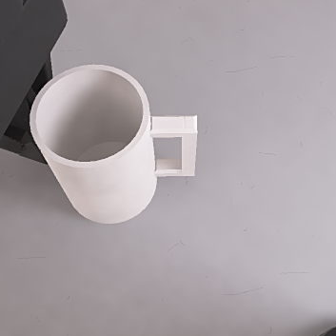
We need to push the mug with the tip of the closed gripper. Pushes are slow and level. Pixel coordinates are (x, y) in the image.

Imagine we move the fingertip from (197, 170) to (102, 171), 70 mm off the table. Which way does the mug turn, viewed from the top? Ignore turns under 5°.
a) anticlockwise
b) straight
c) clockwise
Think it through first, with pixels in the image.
In the image, it goes mostly left.
The center of mass is at (112, 155). Projected to the push's height, it's at (107, 135).
The push's line passes below the center of mass.
Pushing left, below the center of mass, turns it clockwise.
Answer: c
